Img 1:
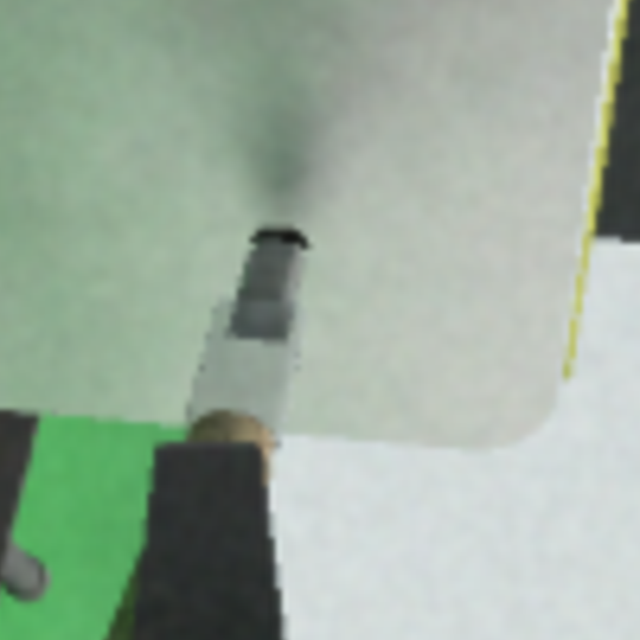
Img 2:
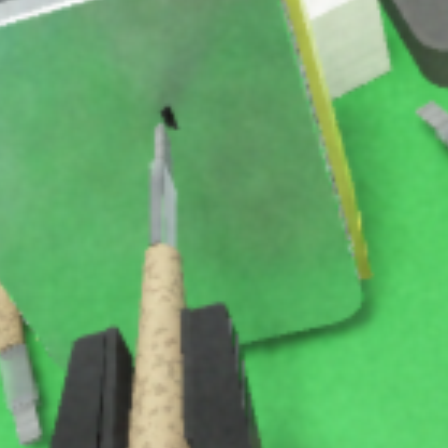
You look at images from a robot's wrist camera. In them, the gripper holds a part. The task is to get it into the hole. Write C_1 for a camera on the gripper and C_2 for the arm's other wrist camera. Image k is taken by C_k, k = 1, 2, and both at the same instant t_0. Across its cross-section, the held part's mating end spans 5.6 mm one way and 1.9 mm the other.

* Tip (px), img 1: [277, 249]
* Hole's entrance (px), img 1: [279, 237]
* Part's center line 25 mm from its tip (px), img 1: [238, 408]
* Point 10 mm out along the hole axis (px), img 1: [268, 298]
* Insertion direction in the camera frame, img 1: [0.11, -0.65, 0.76]
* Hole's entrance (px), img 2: [168, 118]
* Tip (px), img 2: [162, 134]
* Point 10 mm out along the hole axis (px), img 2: [170, 155]
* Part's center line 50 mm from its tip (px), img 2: [164, 364]
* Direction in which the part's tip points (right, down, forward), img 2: [-0.02, -0.78, 0.62]
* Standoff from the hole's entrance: 4 mm
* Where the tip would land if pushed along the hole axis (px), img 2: [161, 119]
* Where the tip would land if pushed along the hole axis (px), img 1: [281, 225]
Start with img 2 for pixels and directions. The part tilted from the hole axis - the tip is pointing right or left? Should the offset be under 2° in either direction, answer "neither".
neither
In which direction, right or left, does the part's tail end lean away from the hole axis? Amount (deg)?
Left, 1°
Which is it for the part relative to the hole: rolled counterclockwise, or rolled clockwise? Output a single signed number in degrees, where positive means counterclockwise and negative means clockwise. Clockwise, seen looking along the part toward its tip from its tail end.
-1
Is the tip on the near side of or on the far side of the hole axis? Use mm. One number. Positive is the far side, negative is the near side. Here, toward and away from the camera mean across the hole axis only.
0
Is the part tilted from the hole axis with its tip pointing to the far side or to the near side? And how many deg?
Near side, 2°
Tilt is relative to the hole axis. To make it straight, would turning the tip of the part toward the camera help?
No
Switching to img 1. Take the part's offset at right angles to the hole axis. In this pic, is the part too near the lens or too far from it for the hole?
Too near
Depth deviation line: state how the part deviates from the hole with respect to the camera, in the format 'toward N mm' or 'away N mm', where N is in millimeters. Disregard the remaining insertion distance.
toward 1 mm
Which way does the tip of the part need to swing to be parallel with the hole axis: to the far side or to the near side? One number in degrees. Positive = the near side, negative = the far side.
+2
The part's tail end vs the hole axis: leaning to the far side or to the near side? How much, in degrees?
Near side, 2°
